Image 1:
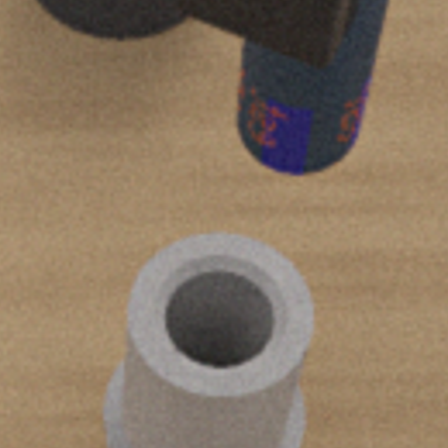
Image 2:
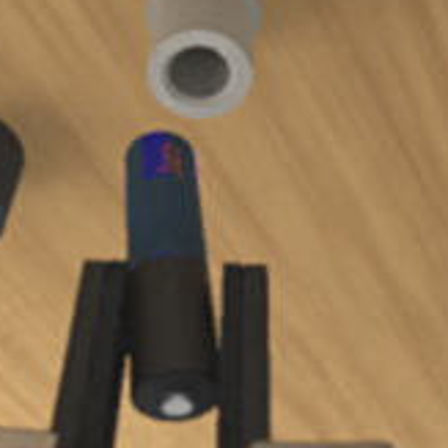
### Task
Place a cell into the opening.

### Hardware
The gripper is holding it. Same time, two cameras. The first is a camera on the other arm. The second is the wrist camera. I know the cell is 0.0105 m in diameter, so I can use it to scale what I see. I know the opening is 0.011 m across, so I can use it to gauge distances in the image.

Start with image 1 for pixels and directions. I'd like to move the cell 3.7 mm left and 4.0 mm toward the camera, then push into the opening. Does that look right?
No. Tilt the cell's back end 6.8 degrees away from the camera, pivoting on its tip. Then make that move, and push it straight in.
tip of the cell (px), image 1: [298, 121]
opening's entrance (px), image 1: [220, 313]
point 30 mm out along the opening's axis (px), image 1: [251, 127]
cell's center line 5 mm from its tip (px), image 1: [303, 89]
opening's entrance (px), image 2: [199, 76]
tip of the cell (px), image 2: [159, 157]
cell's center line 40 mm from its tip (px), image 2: [175, 370]
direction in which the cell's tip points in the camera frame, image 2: [-0.02, -0.51, 0.86]
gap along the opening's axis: 26.4 mm
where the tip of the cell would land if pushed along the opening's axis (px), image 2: [170, 63]
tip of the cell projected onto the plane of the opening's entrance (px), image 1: [264, 284]

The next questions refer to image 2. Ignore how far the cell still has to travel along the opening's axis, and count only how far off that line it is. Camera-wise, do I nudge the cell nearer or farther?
farther

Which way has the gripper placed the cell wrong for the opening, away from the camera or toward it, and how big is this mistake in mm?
Toward the camera, 2.0 mm.

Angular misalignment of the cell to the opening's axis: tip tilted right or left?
left

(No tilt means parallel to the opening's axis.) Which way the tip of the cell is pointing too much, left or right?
It points too much to the left.
